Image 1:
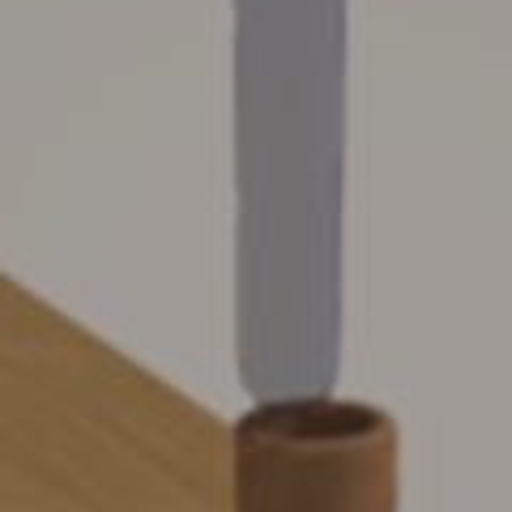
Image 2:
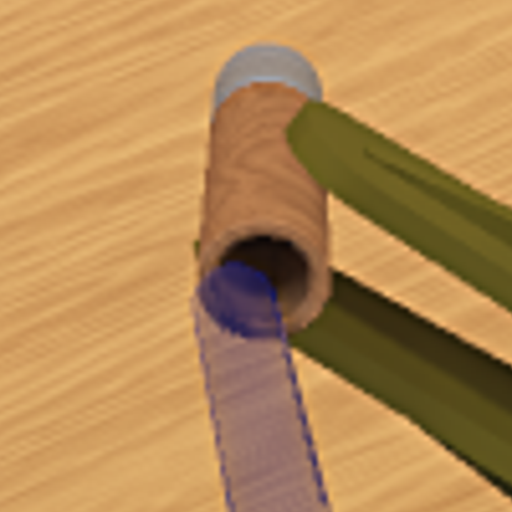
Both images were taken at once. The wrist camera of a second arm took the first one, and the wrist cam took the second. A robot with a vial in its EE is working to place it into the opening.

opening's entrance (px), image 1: x=315, y=420
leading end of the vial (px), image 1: x=288, y=408
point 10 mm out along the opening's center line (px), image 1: x=314, y=302
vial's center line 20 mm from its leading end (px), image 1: x=289, y=180
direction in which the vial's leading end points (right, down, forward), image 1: [-0.01, 0.91, 0.41]
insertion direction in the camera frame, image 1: [0.01, 0.96, 0.28]
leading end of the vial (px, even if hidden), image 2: x=230, y=286
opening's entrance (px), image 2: x=263, y=282
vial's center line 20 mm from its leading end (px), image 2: x=253, y=392
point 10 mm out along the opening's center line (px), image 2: x=262, y=326
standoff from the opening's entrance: 0 mm
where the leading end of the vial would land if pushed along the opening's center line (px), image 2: x=230, y=285
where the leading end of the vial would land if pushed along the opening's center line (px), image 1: x=288, y=411
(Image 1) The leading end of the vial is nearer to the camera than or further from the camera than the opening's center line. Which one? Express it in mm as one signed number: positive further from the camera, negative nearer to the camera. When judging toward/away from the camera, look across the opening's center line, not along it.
3
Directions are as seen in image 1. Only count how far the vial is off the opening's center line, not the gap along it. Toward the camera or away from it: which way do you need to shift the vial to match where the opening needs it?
Toward
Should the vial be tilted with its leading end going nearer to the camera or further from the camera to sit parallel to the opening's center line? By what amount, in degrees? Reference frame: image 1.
8 degrees nearer
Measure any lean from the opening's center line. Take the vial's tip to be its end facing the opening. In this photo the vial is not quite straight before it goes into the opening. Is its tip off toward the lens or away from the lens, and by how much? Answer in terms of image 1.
Away from the lens, 8°
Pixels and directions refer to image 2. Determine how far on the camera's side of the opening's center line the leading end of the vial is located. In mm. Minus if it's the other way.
-1
